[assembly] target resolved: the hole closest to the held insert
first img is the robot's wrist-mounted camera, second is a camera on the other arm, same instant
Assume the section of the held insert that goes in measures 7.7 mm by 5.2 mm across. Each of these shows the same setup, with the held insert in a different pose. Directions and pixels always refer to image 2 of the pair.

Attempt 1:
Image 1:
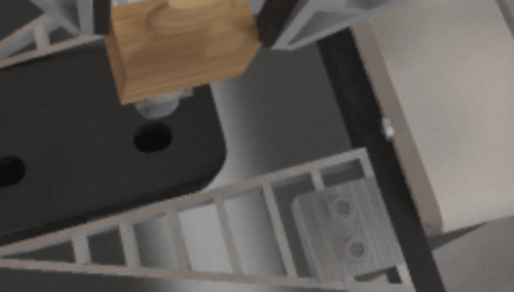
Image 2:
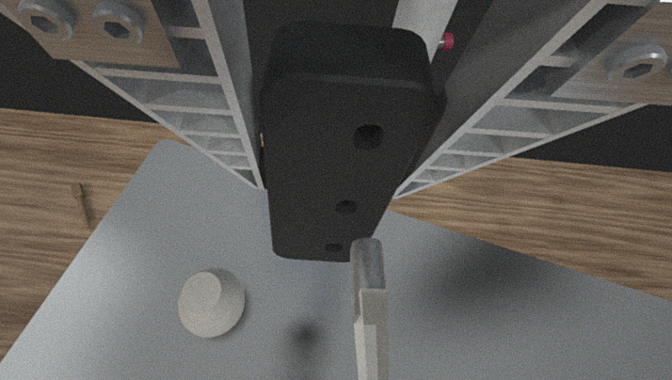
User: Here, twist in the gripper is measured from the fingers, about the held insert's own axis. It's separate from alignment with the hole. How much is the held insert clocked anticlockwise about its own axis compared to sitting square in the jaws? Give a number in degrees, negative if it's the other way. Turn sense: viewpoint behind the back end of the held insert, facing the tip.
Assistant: 19
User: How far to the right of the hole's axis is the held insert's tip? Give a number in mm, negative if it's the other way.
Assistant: -1.5
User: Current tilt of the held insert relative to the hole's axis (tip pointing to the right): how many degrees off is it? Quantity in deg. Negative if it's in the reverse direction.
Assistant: 0
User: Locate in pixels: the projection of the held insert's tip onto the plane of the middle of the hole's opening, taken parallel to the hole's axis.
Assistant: (361, 137)
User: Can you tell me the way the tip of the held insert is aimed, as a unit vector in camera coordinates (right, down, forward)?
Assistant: [0.04, -0.80, 0.60]

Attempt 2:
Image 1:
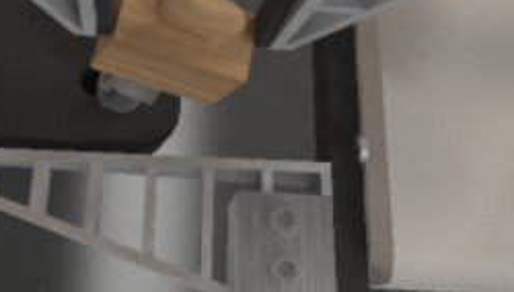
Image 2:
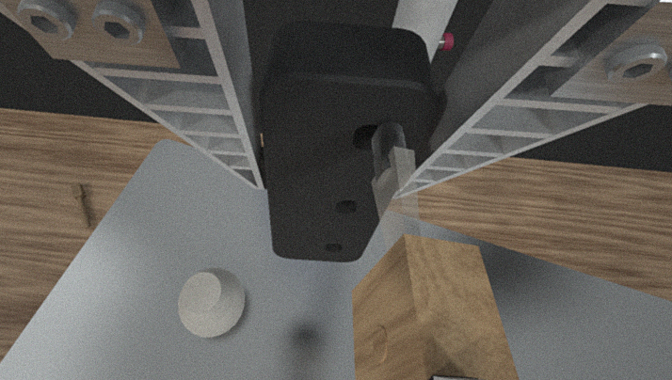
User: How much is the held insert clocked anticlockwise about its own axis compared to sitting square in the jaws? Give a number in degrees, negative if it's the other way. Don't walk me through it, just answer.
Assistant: -10
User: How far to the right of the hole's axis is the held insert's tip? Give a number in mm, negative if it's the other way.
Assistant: 3.8
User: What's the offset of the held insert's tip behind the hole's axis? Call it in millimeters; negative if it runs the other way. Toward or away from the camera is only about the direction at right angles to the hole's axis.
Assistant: -1.9
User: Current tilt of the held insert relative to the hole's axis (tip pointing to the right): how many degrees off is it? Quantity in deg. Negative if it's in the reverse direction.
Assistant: -2
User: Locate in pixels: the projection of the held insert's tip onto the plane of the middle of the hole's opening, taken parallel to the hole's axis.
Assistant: (386, 130)
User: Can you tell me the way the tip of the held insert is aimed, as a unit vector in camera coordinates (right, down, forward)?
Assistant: [0.04, -0.74, 0.67]

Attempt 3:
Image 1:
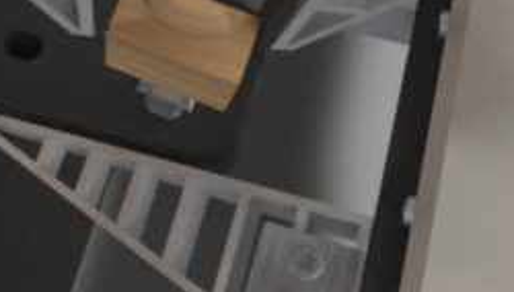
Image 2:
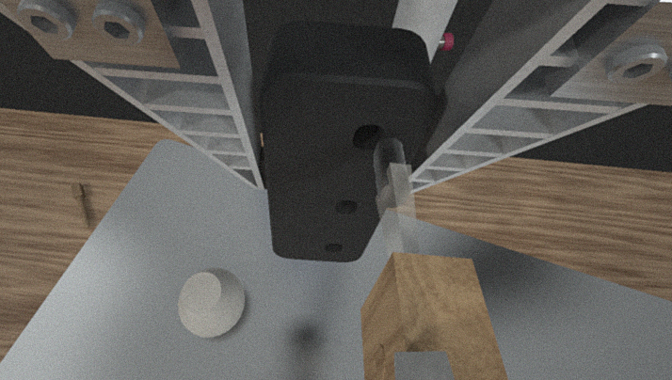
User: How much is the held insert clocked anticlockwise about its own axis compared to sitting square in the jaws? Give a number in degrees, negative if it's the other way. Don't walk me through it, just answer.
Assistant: -18
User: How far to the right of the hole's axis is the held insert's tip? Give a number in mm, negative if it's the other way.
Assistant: 3.7
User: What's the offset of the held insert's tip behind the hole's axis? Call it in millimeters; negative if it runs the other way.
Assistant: 0.7
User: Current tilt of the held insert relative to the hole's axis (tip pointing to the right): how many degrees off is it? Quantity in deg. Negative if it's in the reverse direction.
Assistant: -2
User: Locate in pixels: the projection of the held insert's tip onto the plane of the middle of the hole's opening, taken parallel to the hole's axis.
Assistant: (386, 138)
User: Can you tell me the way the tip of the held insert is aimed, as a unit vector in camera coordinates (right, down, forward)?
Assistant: [0.04, -0.72, 0.69]

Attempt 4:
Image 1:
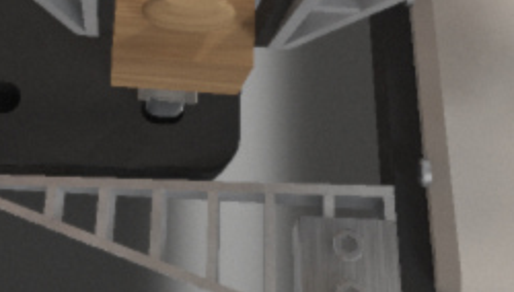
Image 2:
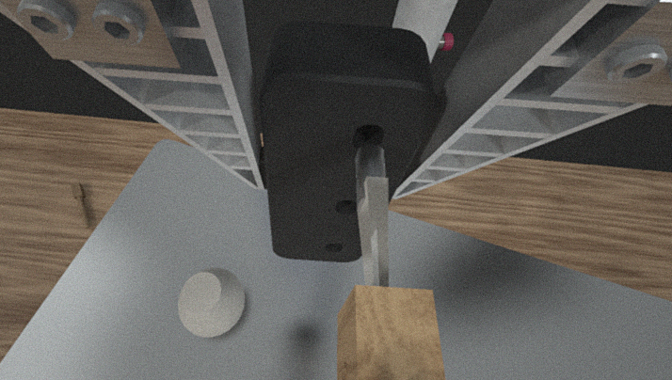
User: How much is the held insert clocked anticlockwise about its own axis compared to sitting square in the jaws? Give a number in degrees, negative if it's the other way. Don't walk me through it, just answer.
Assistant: 0
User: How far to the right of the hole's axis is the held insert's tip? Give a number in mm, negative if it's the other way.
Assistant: 0.0
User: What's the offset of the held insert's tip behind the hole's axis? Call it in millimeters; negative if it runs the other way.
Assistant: 0.0
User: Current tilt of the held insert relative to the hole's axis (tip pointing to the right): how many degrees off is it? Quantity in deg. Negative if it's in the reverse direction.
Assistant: 0
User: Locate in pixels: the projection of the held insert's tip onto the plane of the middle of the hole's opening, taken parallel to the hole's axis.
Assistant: (368, 137)
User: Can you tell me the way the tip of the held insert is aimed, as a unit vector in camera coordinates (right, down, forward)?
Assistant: [0.05, -0.82, 0.58]

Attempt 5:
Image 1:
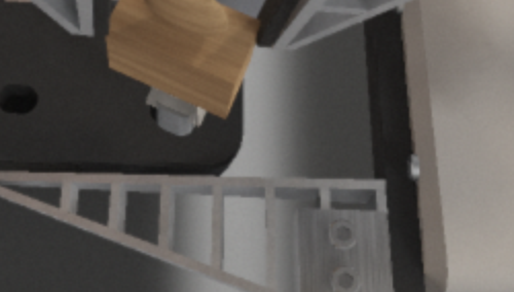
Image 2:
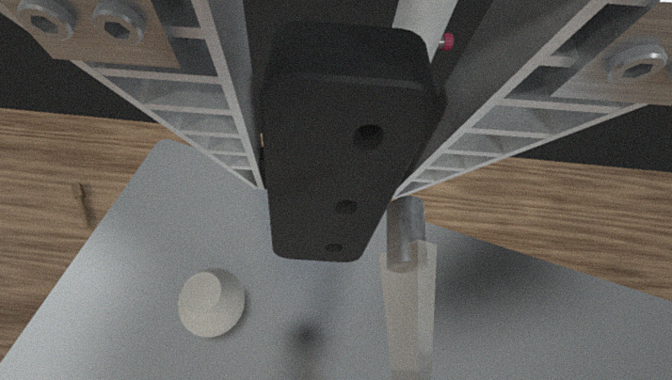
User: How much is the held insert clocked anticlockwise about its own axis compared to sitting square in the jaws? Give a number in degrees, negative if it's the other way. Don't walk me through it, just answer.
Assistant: -22
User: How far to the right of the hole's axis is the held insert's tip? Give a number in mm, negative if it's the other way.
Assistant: 5.9
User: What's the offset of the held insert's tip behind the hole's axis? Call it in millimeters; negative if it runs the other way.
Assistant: 1.4
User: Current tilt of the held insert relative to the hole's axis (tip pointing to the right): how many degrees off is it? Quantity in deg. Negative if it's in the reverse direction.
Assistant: 4
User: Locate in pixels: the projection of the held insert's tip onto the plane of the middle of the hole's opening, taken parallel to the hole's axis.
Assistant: (397, 139)
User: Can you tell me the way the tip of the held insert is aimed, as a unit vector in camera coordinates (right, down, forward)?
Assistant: [0.11, -0.84, 0.54]
